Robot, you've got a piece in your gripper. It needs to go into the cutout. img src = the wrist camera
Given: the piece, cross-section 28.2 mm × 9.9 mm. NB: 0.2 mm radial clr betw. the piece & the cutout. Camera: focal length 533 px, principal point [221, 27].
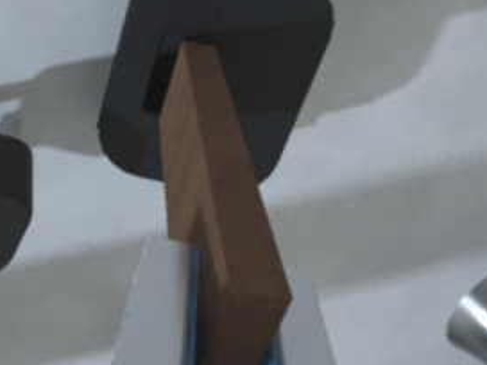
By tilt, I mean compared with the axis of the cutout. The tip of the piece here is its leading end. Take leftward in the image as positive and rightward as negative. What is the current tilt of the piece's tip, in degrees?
5°
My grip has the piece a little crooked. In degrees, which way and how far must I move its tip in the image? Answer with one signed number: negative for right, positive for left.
-5°
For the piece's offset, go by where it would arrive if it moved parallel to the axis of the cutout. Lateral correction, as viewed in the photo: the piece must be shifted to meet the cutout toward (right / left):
Left
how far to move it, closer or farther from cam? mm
closer, 1.0 mm
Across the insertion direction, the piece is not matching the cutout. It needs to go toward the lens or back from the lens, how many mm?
Toward the lens, 1.0 mm.
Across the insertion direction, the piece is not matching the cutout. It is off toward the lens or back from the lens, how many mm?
Back from the lens, 1.0 mm.
